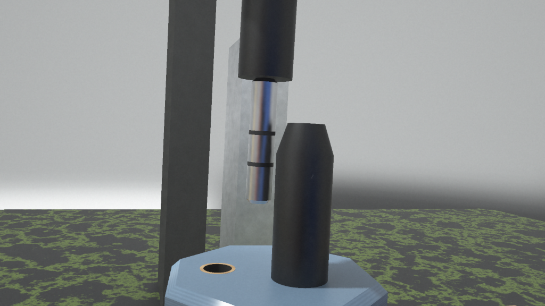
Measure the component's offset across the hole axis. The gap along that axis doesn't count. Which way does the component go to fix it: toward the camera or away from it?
Toward the camera, 1.6 mm.
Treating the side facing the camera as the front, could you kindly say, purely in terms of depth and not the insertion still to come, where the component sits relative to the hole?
Behind it
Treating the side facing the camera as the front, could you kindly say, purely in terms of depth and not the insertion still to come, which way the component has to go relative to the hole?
Toward the front
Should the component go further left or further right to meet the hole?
left
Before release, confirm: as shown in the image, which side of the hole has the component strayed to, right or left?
Right
